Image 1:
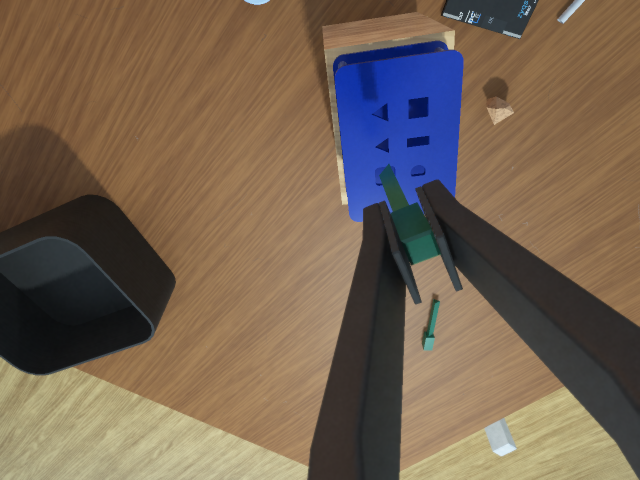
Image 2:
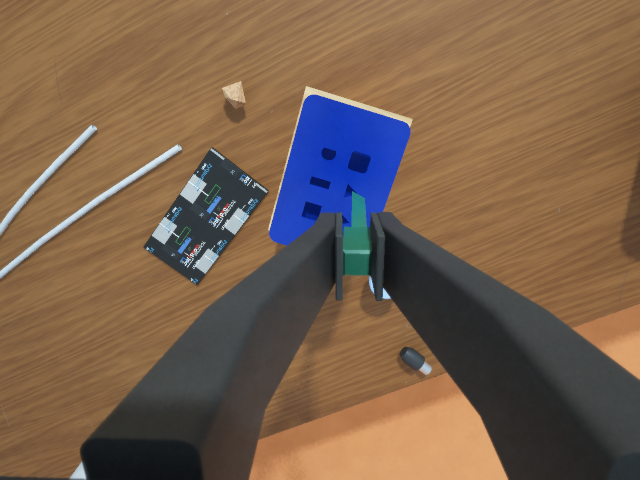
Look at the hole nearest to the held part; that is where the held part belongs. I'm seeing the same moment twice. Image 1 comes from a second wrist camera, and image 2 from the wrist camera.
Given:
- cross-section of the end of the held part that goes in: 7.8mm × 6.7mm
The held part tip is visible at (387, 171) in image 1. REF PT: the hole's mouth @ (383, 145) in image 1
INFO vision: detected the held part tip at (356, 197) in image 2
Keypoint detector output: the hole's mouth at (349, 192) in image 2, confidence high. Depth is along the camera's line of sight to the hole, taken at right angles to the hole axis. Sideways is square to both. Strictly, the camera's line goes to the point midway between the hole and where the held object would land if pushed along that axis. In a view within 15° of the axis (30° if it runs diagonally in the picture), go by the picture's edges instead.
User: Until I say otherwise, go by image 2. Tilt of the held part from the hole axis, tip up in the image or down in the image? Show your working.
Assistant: Tip at (356, 197)
50 mm back along its center line: (356, 234)
If it were straight, that would be at (361, 222)
The difference has a component of 11.9 px down in the image
At about 2.3 px/mm, that's 11.9 / 2.3 = 5.2 mm
Its tail end leans asin(5.2 / 50) = 6° that way, so its tip points up in the image
Answer: up
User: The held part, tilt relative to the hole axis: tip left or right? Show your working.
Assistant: Tip at (356, 197)
50 mm back along its center line: (356, 234)
If it were straight, that would be at (361, 222)
The difference has a component of 4.2 px left
At about 2.41 px/mm, that's 4.2 / 2.41 = 1.7 mm
Its tail end leans asin(1.7 / 50) = 2° that way, so its tip points right
Answer: right
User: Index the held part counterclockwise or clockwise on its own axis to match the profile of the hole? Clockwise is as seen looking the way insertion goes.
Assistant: clockwise
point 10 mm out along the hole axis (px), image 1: (386, 153)
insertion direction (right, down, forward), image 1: [0.00, -0.56, 0.83]
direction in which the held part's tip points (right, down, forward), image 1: [0.01, -0.47, 0.88]
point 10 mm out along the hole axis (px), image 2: (350, 195)
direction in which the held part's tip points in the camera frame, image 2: [0.08, -0.39, 0.91]
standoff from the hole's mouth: 26.3 mm
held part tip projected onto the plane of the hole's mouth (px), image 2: (354, 188)
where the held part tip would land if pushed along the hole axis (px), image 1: (380, 151)
